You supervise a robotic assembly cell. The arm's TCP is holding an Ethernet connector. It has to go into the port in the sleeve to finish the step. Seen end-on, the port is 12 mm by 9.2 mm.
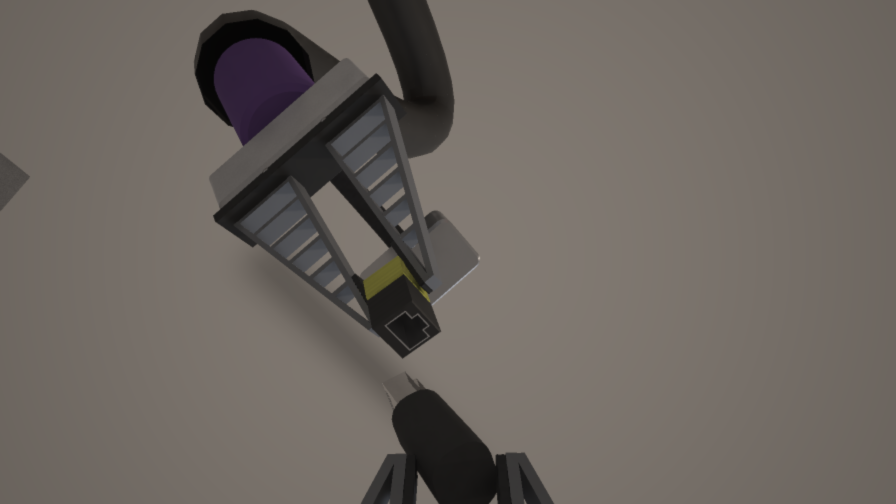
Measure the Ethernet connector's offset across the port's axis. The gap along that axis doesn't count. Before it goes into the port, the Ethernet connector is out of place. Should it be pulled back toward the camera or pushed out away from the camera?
Pulled back

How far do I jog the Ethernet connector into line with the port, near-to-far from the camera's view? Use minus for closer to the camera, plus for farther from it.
-2 mm

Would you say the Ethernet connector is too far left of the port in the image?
Yes

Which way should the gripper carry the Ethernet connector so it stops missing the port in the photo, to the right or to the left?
It should carry it to the right.

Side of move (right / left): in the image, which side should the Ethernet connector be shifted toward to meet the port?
Right

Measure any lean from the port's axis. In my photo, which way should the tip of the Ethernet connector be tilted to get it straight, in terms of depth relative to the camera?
Toward the camera

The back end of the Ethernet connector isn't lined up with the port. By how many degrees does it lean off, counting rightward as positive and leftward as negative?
+13°

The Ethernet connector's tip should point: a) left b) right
b

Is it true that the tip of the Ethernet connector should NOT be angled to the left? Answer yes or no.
yes

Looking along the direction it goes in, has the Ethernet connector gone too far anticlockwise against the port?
No
